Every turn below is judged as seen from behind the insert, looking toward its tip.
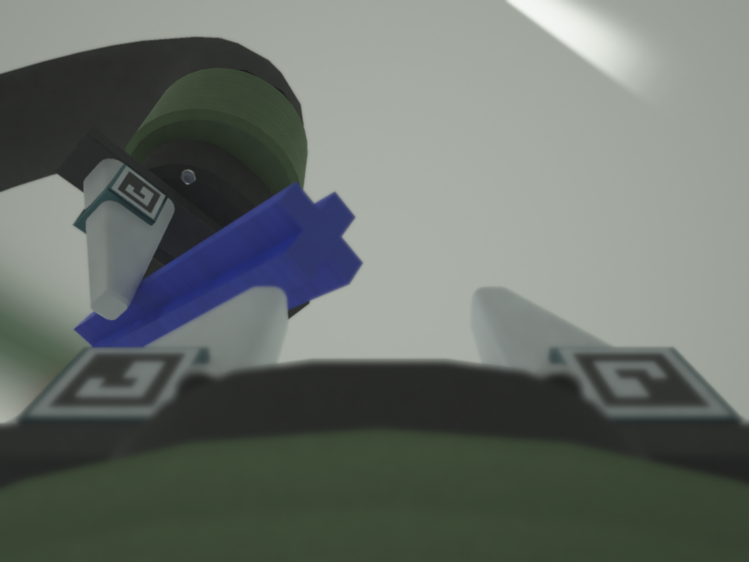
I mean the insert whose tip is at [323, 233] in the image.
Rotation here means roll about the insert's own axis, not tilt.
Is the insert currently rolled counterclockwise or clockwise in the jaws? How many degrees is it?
Counterclockwise, 13°
